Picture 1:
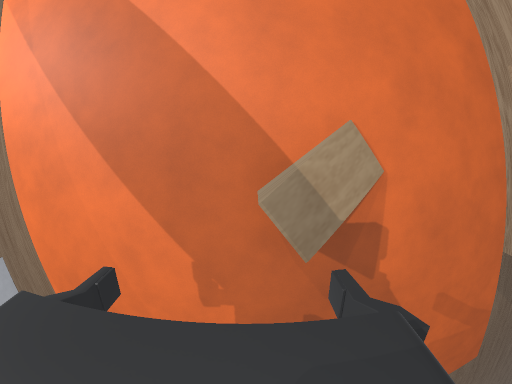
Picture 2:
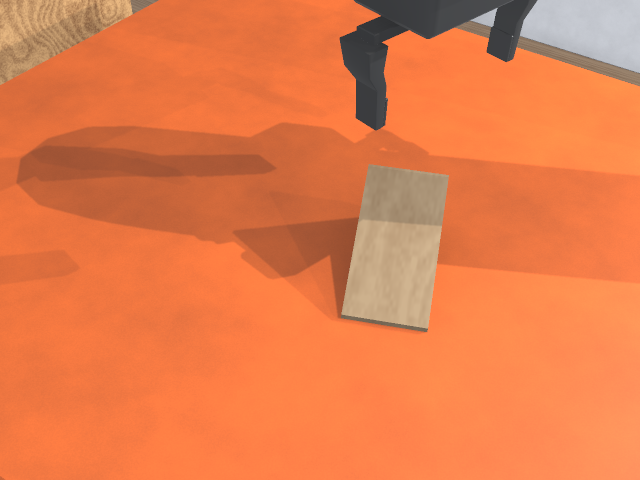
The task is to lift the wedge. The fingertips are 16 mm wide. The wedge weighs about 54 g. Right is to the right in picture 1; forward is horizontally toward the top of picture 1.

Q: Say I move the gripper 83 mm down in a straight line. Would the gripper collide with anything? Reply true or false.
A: true
